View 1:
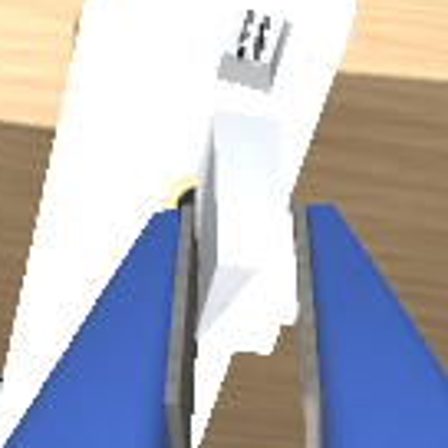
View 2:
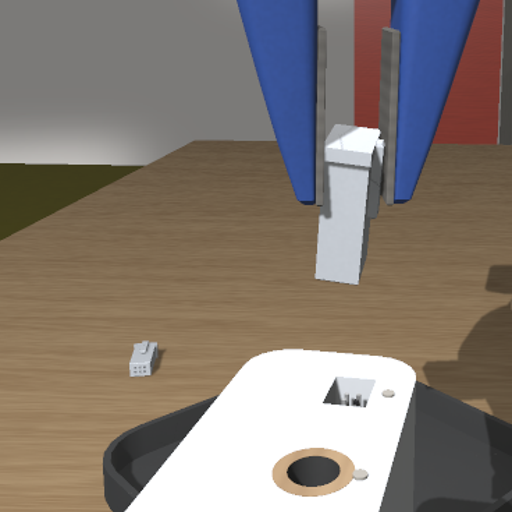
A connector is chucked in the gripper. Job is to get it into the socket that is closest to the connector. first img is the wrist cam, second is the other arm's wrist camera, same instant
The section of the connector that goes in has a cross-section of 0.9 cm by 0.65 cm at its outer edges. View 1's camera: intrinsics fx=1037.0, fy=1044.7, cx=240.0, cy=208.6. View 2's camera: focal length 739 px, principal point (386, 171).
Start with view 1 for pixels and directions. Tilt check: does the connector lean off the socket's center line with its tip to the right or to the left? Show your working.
Tip at (236, 147)
20 mm back along its center line: (244, 297)
If it were straight, that would be at (229, 261)
The difference has a component of 16.4 px to the right
At about 11.78 px/mm, that's 16.4 / 11.78 = 1.4 mm
Its back end leans asin(1.4 / 20) = 4° that way, so its tip points to the left
Final answer: Left
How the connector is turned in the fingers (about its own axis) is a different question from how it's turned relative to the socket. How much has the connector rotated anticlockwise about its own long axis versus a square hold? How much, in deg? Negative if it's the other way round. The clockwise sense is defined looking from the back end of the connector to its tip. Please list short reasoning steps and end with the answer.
Across its tip, its midline runs from (204, 142) to (267, 151)
Square in the fingers, that would run from (203, 149) to (268, 145)
So it's rolled about 16° clockwise
Final answer: -16
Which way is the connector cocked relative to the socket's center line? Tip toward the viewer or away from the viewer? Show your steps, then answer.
If it were straight, the connector would be seen about 28° from end-on
It's seen about 40° from end-on
Its back end leans 40 - 28 = 12° away from the viewer, so its tip points toward the viewer
Final answer: Toward
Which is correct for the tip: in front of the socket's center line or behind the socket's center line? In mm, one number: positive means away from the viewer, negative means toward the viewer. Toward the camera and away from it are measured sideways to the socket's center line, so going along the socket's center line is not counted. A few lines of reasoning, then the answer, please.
View 1: tip at (236, 147), socket at (253, 51)
View 2: tip at (341, 268), socket at (350, 391)
Let g be the gap along the axis, d the offset away from view 1's camera, and s the offset to the right in view 1
s ≈ -1.4 mm
In view 1 it looks 9.5 mm out along the axis: 0.39 g + 0.92 d + 0.01 s = 9.5
In view 2 it looks 18.1 mm out along the axis: 0.89 g - 0.46 d + 0.01 s = 18.1
Solving: g = 21.1 mm, d = 1.4 mm
Final answer: 1.4
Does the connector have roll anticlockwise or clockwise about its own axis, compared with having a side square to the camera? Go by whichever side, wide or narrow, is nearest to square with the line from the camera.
Clockwise
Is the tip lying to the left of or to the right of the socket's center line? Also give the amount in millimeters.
Left, 1.4 mm
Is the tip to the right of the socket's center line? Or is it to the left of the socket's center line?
Left
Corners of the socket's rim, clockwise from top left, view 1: (236, 5), (294, 22), (270, 94), (214, 78)
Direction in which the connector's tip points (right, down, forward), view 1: [-0.04, -0.69, 0.72]
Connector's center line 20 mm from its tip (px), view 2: (352, 147)
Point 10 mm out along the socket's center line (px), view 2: (350, 332)
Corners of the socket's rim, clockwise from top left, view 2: (336, 376), (376, 379), (365, 407), (322, 403)
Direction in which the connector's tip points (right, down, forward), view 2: [-0.10, 0.92, 0.37]
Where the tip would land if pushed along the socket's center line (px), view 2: (341, 395)
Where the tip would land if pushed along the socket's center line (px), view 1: (241, 61)
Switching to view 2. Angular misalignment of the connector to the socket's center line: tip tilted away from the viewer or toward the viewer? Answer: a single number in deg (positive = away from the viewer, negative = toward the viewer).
11
